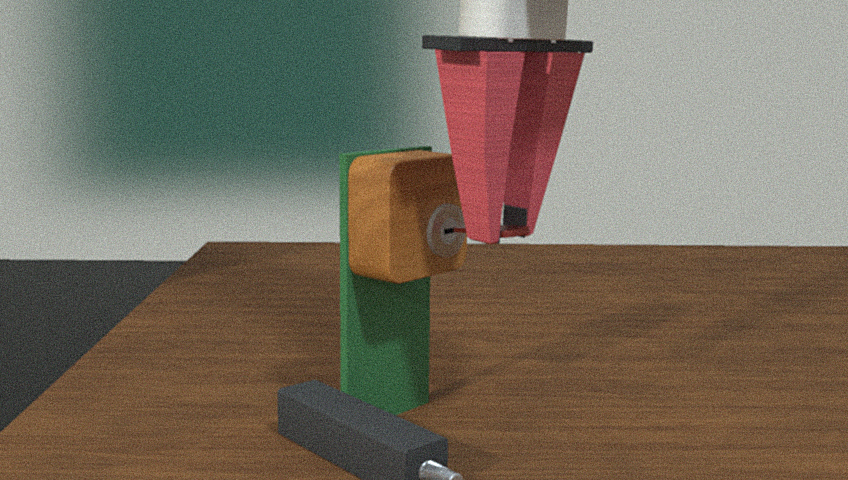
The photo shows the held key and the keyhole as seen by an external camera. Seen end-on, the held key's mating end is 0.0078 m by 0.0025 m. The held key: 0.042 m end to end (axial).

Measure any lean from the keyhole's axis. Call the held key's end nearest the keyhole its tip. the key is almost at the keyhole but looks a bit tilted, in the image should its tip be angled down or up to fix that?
its tip should be angled up.
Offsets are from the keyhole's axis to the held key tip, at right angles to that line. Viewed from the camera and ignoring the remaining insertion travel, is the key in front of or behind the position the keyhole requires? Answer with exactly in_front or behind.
in_front
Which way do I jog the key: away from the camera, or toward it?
away
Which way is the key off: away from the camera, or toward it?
toward
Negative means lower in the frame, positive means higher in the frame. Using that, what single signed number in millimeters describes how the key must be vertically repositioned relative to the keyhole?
-1.6 mm
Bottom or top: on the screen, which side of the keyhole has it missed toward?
top
